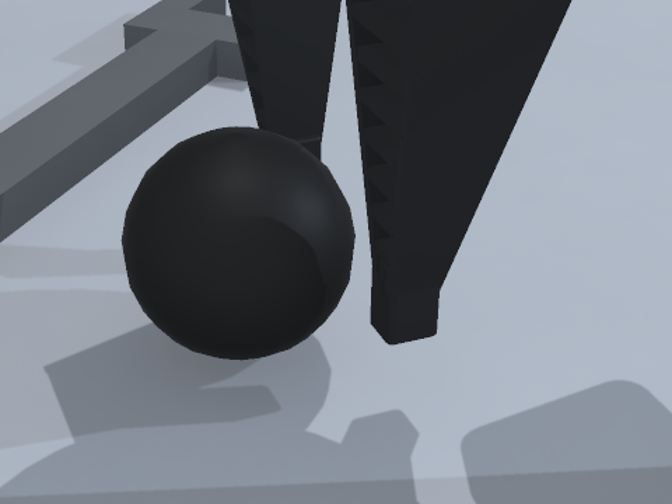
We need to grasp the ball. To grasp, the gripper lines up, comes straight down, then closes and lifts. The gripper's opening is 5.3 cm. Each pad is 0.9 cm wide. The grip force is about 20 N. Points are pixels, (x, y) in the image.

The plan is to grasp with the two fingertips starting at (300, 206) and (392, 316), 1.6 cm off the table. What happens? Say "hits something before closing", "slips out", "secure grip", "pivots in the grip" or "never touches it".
slips out
